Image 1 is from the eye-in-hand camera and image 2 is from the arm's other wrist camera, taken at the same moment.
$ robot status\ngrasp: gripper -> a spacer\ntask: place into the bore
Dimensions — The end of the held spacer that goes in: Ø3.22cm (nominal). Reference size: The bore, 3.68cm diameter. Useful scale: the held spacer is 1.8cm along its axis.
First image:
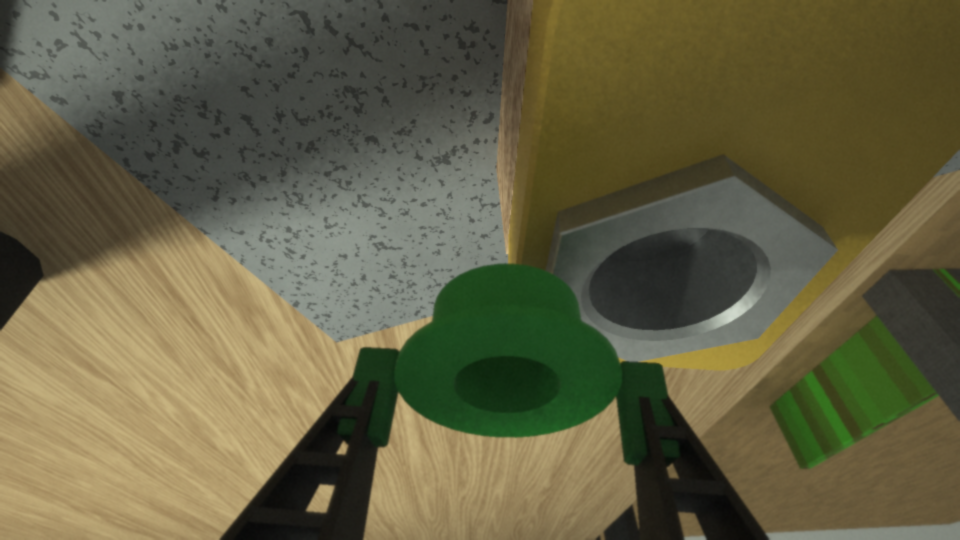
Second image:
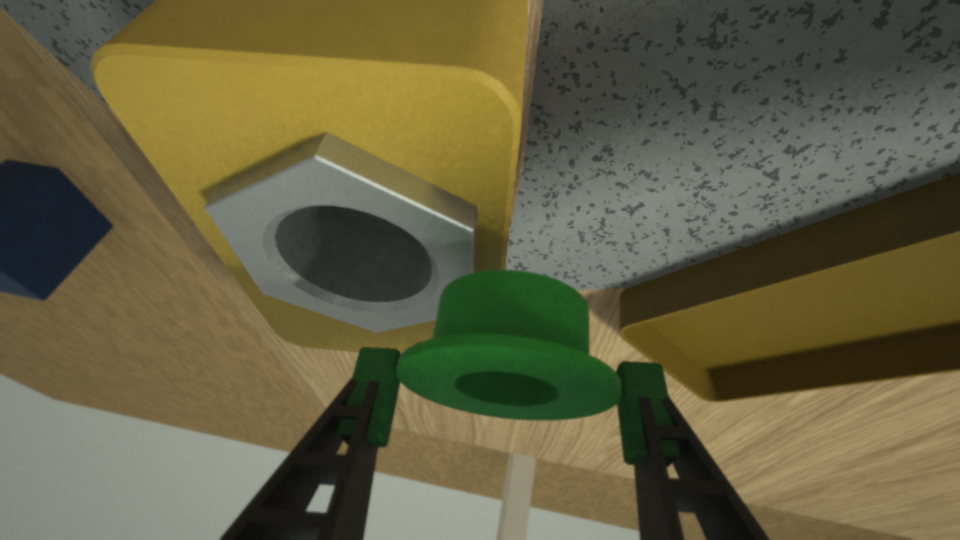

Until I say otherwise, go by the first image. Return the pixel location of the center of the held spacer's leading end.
[505, 315]
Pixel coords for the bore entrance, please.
[670, 292]
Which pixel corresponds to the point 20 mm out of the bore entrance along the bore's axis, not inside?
[693, 370]
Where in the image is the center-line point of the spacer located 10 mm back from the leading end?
[506, 353]
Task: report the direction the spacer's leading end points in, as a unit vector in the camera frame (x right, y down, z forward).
[0.03, -0.70, 0.72]
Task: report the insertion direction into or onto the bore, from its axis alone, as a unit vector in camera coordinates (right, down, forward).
[0.06, -0.75, 0.66]
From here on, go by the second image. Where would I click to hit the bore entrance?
[353, 267]
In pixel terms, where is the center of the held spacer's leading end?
[513, 309]
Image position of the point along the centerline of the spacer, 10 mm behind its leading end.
[509, 352]
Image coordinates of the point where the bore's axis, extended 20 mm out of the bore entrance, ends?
[328, 343]
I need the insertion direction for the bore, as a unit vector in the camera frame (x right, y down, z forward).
[0.09, -0.80, 0.59]
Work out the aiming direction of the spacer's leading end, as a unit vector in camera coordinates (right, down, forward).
[0.12, -0.84, 0.53]
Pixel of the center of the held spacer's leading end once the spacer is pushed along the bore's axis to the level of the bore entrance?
[514, 277]
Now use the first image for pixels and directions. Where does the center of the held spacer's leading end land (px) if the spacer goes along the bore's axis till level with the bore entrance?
[506, 286]
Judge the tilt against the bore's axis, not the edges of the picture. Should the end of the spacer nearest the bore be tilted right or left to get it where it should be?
right
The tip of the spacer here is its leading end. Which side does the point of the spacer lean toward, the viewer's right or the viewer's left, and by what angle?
The viewer's left, 3°
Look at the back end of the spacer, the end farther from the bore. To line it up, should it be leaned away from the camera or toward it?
Away
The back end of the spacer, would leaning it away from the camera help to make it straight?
Yes
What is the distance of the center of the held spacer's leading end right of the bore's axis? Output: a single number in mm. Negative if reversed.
-36.8
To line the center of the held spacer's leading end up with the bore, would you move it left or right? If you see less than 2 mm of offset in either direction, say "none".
Right
